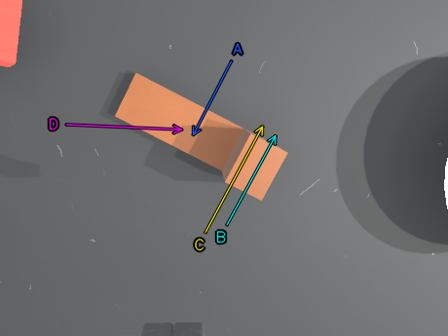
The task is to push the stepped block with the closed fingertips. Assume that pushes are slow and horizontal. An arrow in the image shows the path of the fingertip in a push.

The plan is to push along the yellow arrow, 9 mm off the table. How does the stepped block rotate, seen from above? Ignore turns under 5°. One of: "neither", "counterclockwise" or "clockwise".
counterclockwise
